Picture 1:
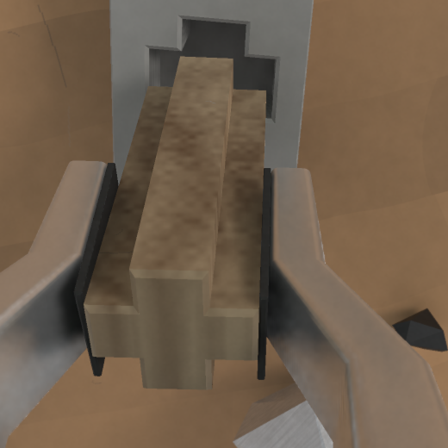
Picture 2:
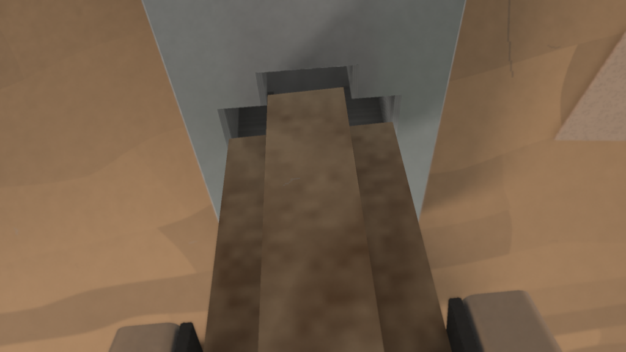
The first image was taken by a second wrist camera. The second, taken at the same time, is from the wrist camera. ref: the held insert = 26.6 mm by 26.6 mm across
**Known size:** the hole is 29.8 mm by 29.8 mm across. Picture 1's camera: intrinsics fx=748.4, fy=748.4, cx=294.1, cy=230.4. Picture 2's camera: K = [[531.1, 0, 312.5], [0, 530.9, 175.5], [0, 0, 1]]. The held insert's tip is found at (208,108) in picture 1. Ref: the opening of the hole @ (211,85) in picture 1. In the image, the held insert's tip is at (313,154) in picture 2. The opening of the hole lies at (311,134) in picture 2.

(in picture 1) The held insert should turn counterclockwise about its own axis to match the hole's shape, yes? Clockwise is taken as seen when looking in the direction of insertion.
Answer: No

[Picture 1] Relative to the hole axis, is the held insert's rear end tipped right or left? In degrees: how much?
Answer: Right, 3°

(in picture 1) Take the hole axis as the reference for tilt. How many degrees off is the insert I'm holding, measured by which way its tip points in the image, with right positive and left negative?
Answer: -3°

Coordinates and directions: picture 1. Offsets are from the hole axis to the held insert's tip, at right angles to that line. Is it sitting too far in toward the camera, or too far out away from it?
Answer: Too far out away from it

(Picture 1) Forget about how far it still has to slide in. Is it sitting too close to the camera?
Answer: No

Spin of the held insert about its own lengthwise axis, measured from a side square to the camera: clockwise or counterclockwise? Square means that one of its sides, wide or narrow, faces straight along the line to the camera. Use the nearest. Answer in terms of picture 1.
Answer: Counterclockwise

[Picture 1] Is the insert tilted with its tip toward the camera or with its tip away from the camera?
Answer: It's tilted 10° with its tip toward the camera.

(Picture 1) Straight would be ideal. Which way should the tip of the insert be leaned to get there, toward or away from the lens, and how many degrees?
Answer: Away from the lens, 10°
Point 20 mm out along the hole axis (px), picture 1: (203,113)
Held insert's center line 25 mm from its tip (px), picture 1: (199,169)
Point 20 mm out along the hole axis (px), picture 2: (319,227)
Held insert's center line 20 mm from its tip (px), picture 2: (319,243)
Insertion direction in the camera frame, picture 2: [-0.06, -0.79, 0.61]
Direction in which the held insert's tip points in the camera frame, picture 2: [-0.04, -0.67, 0.74]
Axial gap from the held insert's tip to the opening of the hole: 7.4 mm
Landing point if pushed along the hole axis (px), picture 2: (310,122)
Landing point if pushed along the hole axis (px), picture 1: (210,98)

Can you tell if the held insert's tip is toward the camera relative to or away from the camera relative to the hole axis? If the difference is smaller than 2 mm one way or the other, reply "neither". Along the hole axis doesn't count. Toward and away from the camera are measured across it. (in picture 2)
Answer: Toward

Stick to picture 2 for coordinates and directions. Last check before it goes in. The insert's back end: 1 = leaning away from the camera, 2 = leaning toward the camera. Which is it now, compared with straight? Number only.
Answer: 2

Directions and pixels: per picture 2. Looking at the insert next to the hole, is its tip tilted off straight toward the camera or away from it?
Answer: Its tip is tilted off away from the camera.
